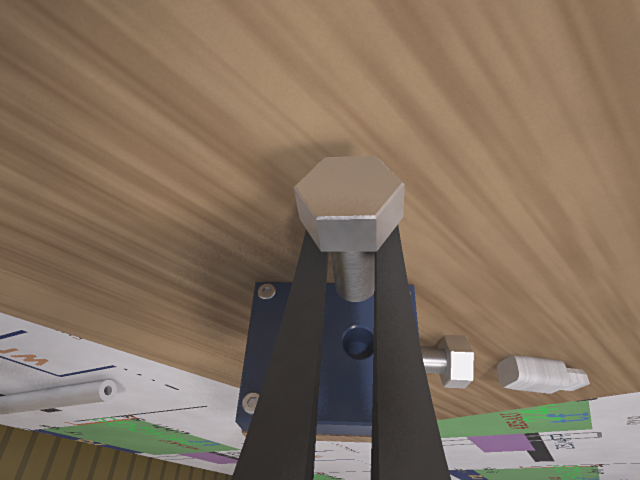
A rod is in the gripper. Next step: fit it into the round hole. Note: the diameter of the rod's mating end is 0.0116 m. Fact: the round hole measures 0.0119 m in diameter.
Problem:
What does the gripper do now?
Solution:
Tilt the rod's back end 5° to the right and 8° nearer to the camera, pivoting on its tip. Move the rod 2.5 mm to the right. Then guide it straight in.
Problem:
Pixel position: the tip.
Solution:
[355, 285]
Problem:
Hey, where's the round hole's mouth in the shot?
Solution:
[359, 342]
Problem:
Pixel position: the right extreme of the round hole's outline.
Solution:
[376, 343]
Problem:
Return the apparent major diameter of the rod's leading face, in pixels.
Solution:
41
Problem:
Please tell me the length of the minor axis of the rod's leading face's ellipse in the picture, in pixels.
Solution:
33
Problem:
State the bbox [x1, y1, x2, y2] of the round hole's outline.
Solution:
[342, 326, 376, 358]
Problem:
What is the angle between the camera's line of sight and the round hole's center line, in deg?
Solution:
22
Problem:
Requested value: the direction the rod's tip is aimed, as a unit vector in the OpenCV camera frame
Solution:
[0.11, 0.69, 0.72]
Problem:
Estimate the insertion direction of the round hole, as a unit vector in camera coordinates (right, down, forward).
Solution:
[0.03, 0.58, 0.82]
